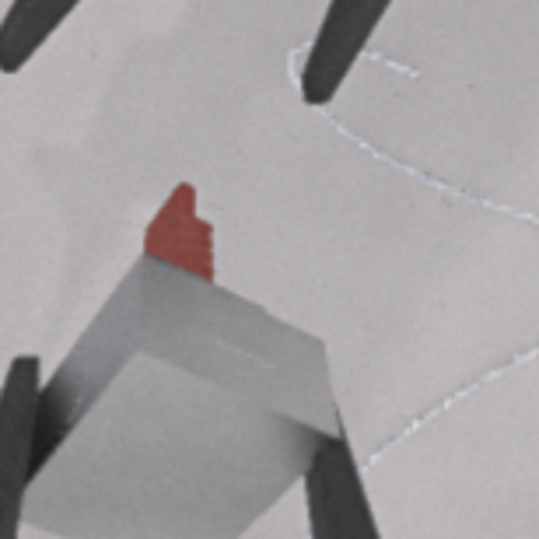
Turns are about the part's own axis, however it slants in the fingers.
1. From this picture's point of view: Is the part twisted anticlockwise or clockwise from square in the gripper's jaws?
Clockwise
